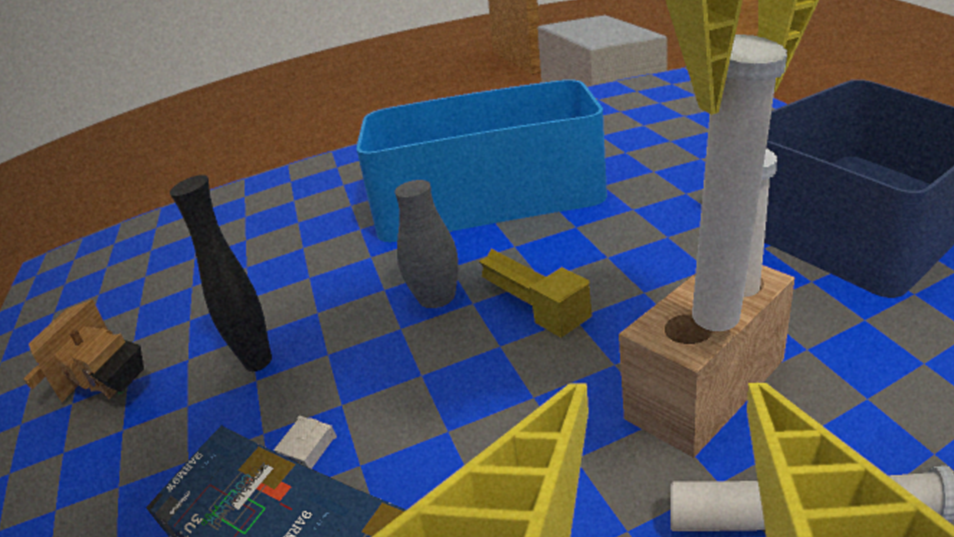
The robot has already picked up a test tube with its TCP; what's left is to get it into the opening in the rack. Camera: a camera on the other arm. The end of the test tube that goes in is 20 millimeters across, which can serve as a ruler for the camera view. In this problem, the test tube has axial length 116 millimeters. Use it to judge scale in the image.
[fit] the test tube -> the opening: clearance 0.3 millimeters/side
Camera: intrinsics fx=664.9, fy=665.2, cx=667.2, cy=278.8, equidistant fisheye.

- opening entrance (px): x=688, y=326
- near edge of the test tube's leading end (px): x=715, y=331
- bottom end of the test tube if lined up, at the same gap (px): x=689, y=308
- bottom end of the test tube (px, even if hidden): x=715, y=315
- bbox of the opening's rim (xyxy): [664, 311, 712, 341]
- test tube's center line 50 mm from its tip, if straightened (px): x=721, y=209

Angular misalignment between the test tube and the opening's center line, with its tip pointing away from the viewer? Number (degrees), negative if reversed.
7
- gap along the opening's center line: 9.4 mm
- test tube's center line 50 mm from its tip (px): x=728, y=217
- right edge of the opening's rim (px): x=712, y=327
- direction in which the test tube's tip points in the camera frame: [-0.04, 0.75, 0.66]
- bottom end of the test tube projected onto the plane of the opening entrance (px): x=715, y=333

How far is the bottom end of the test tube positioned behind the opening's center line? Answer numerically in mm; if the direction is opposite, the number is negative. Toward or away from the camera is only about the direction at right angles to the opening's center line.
-4.0
